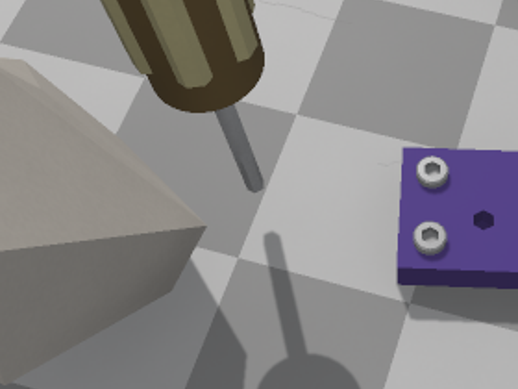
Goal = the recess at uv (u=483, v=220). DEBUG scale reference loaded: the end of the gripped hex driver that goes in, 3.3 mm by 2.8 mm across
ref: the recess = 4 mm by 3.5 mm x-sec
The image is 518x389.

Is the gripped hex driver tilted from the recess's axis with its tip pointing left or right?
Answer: right
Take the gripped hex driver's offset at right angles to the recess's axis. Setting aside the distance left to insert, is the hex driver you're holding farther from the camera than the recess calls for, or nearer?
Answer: Farther
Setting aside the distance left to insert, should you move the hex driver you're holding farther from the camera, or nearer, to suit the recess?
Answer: Nearer
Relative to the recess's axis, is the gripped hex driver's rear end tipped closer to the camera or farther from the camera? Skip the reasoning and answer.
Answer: farther
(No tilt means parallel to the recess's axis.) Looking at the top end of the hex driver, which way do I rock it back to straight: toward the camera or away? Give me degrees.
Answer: Toward the camera, 2°
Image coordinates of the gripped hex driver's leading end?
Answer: (255, 185)
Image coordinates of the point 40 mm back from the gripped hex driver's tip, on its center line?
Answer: (196, 38)
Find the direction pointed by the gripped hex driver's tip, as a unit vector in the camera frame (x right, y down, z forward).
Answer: [0.07, 0.49, 0.87]
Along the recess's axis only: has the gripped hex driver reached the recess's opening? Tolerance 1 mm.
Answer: yes
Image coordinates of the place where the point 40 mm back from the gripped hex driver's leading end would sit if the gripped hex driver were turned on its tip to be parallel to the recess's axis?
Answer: (214, 43)
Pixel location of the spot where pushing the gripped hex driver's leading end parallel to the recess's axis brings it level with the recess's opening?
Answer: (256, 186)
